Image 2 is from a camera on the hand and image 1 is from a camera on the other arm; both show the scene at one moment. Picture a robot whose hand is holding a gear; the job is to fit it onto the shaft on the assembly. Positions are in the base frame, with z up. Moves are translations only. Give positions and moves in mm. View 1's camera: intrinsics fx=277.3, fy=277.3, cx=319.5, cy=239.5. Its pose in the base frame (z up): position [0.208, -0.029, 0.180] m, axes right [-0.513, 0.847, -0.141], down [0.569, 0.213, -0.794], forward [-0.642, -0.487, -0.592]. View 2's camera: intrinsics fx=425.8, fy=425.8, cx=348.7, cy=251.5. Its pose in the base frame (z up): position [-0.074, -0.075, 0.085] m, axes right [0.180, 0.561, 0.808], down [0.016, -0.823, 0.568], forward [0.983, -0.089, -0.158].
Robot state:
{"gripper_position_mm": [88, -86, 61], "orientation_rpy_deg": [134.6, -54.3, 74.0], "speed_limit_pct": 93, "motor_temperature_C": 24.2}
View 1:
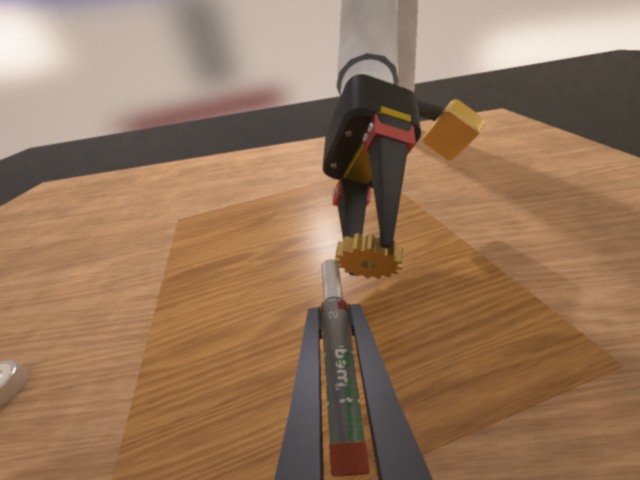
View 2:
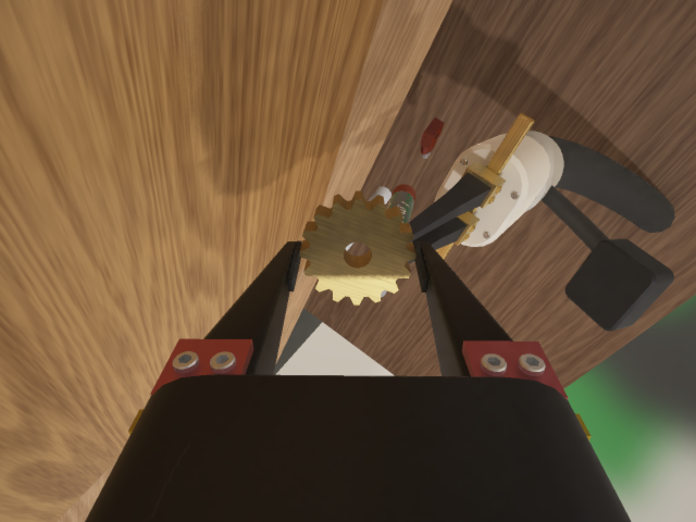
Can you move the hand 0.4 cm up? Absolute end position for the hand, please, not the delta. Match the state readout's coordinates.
[88, -86, 65]
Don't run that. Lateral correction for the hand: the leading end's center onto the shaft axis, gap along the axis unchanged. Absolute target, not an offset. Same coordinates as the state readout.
[104, -103, 77]
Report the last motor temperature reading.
24.2 C
